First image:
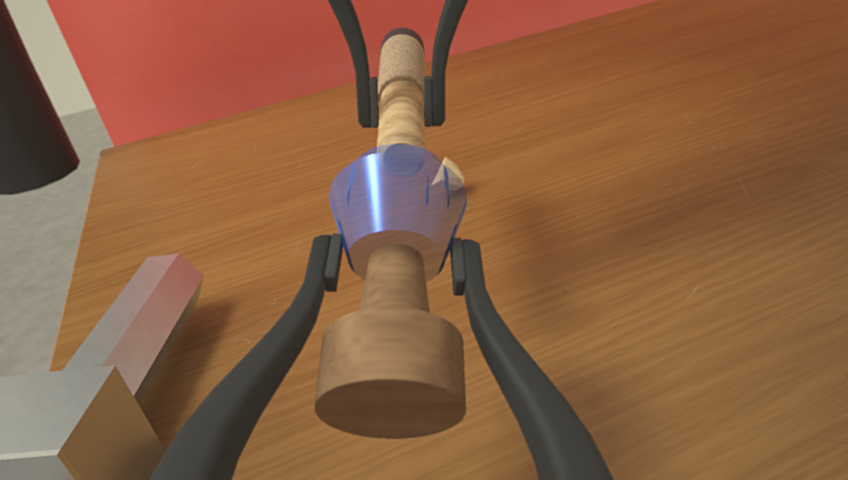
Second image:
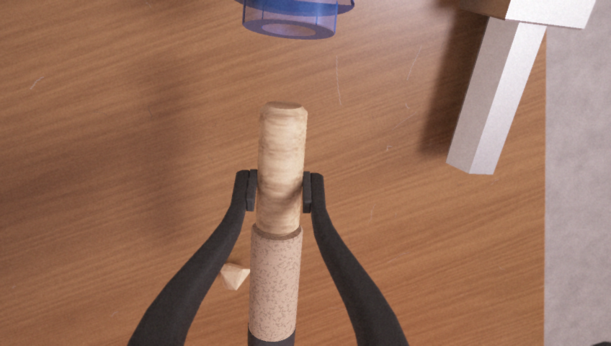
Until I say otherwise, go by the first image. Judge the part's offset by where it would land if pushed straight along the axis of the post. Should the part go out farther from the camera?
Yes
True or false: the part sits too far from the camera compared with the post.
False
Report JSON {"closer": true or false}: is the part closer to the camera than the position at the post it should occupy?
{"closer": true}
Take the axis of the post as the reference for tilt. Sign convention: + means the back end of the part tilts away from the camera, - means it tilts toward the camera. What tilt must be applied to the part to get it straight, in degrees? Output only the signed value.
-15
